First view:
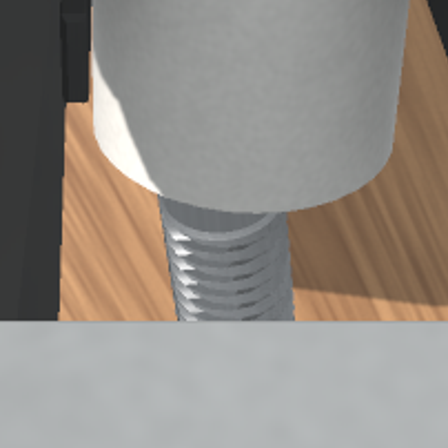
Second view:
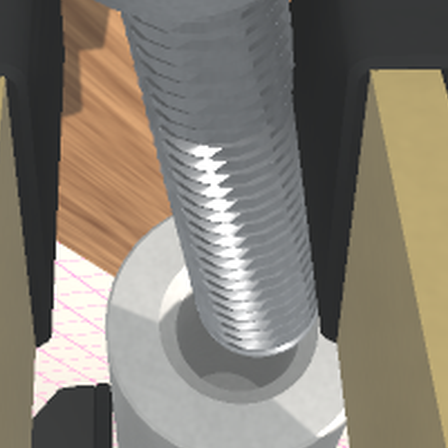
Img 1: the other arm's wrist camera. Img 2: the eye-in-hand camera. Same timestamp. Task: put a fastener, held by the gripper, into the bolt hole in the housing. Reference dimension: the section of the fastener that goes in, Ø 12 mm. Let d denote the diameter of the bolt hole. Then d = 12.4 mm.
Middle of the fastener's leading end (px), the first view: (220, 188)
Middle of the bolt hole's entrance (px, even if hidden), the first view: (241, 125)
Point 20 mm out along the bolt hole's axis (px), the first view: (232, 301)
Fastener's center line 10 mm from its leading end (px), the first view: (229, 263)
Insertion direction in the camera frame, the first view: [-0.01, -0.90, -0.44]
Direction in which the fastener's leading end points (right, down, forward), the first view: [-0.15, -0.82, -0.56]
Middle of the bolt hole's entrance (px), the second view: (238, 323)
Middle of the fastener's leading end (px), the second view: (259, 301)
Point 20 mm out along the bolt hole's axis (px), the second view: (249, 251)
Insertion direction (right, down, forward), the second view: [0.01, 0.53, 0.85]
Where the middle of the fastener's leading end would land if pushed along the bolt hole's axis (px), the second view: (255, 323)
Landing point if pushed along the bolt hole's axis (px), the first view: (222, 126)
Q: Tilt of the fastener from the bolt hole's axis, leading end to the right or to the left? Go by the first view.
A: Left
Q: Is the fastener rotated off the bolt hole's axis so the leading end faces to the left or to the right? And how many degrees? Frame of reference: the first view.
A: 7 deg left
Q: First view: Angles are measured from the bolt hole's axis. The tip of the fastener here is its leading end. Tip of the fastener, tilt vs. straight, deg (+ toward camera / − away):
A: 9°
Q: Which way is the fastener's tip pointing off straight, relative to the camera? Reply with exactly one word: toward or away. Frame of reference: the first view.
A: toward
